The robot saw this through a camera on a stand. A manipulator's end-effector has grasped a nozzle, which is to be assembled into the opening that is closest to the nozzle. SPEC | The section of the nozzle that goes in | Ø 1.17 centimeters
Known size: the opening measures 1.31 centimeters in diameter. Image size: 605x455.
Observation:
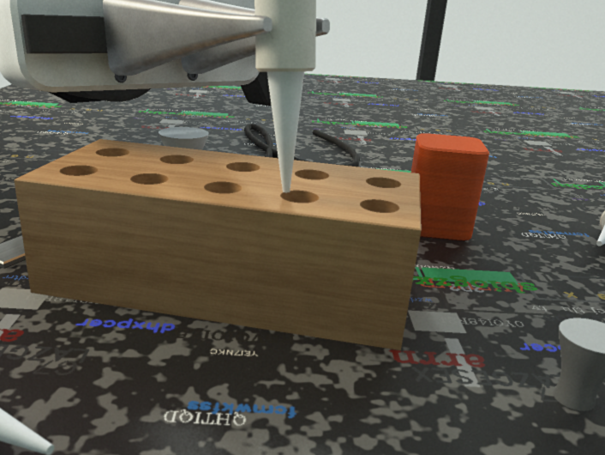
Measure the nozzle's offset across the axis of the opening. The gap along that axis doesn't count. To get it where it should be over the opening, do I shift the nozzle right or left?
right

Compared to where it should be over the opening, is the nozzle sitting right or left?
left

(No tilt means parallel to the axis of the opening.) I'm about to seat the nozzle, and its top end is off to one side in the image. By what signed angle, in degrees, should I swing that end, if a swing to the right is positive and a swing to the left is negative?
4°

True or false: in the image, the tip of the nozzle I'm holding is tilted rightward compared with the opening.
True

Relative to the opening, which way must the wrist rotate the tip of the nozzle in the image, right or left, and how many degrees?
Left, 4 degrees

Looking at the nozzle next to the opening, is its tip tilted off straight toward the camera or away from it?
Its tip is tilted off toward the camera.

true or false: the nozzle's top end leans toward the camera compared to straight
false

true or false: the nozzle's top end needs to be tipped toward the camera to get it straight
true
